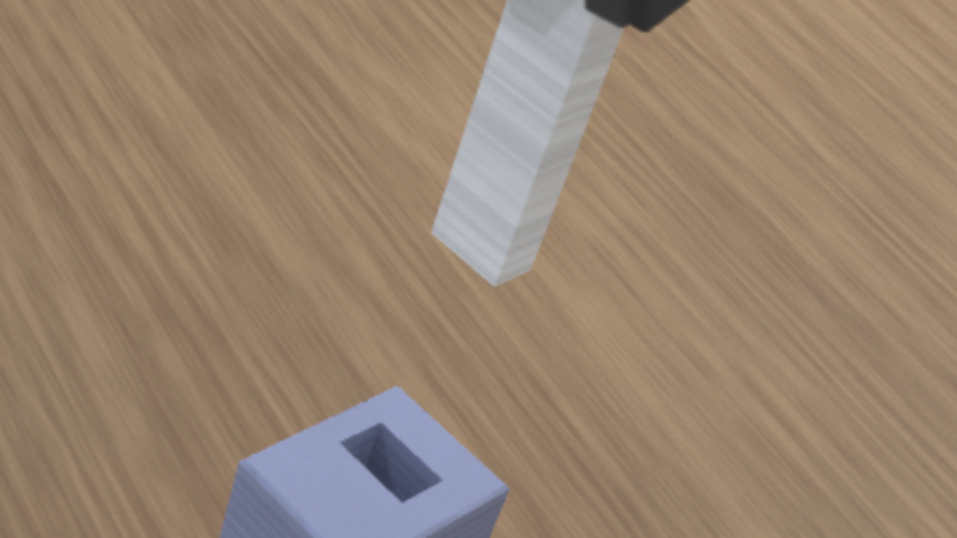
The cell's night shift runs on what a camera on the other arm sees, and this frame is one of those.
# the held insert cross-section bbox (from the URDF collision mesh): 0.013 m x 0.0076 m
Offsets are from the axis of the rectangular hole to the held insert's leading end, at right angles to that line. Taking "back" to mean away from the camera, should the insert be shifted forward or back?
forward
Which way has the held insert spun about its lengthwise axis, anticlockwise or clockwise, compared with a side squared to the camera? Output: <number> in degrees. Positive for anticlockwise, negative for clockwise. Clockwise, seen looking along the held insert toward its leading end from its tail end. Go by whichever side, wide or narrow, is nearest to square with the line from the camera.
-32
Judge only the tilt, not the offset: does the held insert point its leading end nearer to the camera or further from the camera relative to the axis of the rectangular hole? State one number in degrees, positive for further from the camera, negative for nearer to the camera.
1
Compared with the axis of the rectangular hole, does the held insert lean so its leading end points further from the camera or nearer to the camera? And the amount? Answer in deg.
1 degree further
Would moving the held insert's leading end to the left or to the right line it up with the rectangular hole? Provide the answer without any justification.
left
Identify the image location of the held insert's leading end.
(480, 251)
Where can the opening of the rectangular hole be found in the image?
(391, 461)
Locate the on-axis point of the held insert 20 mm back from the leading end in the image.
(520, 139)
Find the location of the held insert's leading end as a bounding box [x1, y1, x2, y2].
[431, 217, 530, 286]
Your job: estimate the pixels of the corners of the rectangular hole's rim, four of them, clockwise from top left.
(339, 442), (380, 421), (443, 480), (401, 503)
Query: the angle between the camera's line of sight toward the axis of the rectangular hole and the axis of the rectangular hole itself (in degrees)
46
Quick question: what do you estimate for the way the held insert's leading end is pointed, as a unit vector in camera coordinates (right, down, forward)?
[-0.21, 0.76, 0.62]
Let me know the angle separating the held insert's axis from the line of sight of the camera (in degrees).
53
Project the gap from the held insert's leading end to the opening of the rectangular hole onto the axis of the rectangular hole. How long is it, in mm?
38.9 mm
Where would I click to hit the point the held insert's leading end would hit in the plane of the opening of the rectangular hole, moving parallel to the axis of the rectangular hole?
(414, 441)
